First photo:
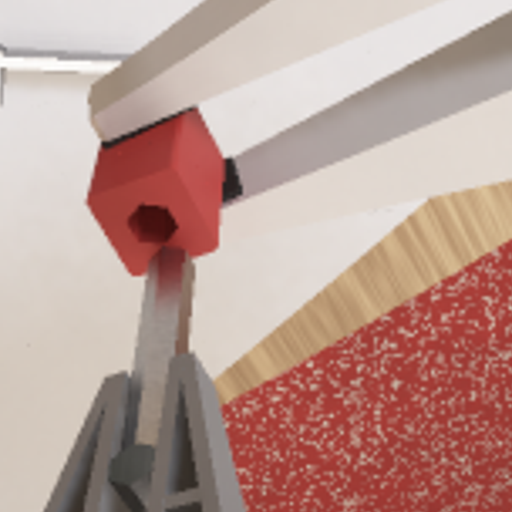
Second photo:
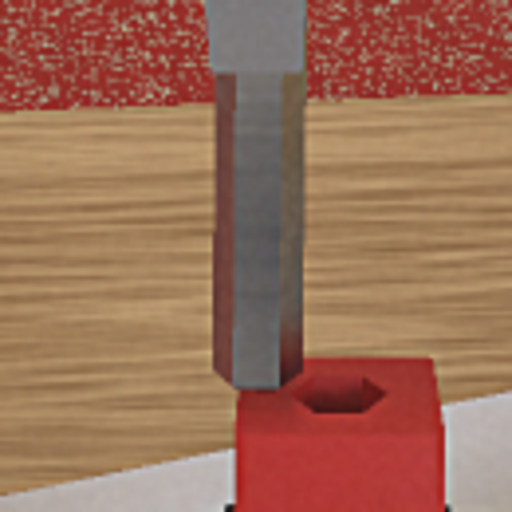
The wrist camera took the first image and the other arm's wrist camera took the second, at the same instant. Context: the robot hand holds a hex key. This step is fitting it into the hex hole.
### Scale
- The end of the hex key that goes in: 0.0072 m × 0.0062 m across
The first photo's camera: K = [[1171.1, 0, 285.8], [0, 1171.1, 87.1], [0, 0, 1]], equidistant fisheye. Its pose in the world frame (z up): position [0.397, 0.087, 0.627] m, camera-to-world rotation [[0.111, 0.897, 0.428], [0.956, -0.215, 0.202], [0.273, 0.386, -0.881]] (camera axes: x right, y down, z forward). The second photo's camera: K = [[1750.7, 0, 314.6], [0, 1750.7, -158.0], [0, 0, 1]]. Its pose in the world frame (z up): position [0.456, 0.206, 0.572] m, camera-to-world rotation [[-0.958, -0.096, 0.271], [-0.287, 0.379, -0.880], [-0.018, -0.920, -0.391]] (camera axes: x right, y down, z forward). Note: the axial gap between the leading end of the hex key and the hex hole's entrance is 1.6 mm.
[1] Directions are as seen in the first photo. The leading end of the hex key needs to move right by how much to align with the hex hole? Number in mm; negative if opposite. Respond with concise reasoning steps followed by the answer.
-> Tip at (172, 262), hex hole at (152, 224)
Gap along the axis ≈ 1.6 mm
Pushed straight in, it lands at (173, 256)
Its miss has a component of 24.9 px right
Scale that way ≈ 6.62 px/mm
Offset = 24.9 / 6.62 = 3.8 mm
=> -3.8
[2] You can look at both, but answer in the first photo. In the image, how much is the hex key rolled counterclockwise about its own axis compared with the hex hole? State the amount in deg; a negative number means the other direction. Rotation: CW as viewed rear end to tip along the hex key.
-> -1
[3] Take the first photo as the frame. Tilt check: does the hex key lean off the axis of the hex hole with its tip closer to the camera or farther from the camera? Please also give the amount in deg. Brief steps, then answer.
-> If it were straight, the hex key would be seen about 38° from end-on
It's seen about 37° from end-on
Its rear end leans 38 - 37 = 1° closer to the camera, so its tip points farther from the camera
=> 1° farther
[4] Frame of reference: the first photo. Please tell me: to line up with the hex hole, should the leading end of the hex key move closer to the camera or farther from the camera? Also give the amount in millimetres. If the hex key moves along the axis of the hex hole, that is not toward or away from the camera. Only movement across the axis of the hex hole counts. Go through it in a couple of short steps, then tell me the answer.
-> The first photo: tip at (172, 262), hex hole at (152, 224)
The second photo: tip at (257, 376), hex hole at (338, 393)
Let g be the gap along the axis, d the offset away from the first photo's camera, and s the offset to the right in the first photo
s ≈ 3.8 mm
In the first photo it looks 5.2 mm out along the axis: 0.59 g + 0.81 d - 0.01 s = 5.2
In the second photo it looks 1.3 mm out along the axis: 0.91 g + 0.21 d - 0.35 s = 1.3
Solving: g = 1.7 mm, d = 5.2 mm
=> 5.2 mm closer
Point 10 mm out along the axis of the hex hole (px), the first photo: (146, 265)
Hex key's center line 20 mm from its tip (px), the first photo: (161, 348)
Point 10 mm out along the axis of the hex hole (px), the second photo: (338, 273)
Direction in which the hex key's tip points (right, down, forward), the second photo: [-0.01, 0.99, 0.12]
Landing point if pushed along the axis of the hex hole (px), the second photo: (257, 395)
